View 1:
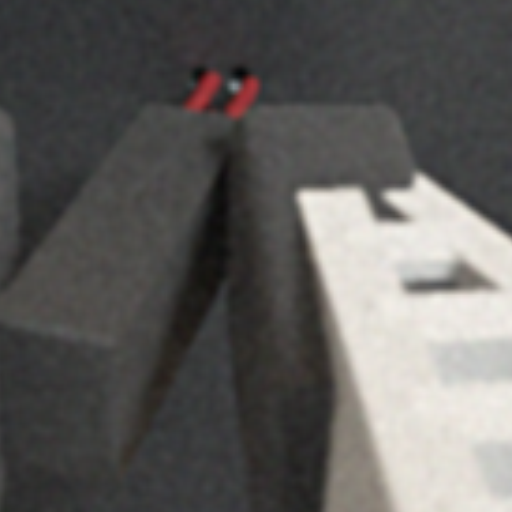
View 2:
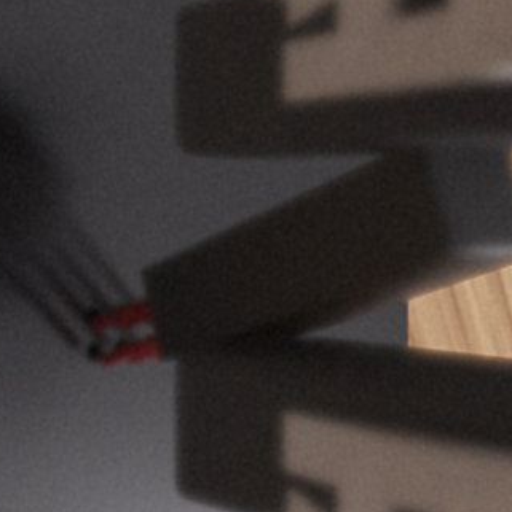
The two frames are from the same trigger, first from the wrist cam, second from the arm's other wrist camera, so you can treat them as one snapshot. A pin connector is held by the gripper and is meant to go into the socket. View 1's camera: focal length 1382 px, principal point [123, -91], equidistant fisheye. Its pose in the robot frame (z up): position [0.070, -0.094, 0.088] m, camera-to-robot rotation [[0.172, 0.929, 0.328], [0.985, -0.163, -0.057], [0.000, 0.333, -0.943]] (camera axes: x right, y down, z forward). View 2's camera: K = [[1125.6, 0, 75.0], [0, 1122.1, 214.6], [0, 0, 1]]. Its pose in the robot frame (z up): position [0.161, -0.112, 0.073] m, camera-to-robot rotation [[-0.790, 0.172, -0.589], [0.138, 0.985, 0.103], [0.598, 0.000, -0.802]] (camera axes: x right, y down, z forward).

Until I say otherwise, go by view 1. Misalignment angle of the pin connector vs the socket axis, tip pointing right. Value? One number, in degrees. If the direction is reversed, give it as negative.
19

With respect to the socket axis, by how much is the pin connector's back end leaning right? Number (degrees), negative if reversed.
-19

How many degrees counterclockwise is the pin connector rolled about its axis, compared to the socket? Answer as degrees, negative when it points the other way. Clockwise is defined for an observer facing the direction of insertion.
-1

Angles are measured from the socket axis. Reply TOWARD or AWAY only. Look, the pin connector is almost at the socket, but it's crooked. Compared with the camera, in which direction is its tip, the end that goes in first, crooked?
AWAY

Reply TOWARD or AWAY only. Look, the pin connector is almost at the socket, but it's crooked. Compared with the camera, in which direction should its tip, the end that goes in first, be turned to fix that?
TOWARD
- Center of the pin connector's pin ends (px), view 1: [230, 118]
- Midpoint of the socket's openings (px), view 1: [219, 113]
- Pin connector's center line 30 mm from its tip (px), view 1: [55, 402]
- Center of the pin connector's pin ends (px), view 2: [128, 340]
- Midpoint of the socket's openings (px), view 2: [121, 330]
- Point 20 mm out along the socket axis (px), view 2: [338, 358]
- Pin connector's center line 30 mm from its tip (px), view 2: [481, 198]
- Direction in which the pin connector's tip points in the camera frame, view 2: [-0.57, 0.33, 0.75]
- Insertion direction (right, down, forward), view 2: [-0.60, 0.00, 0.80]
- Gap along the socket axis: 0.8 mm
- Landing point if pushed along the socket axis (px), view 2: [121, 339]
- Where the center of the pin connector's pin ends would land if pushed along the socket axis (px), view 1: [229, 113]
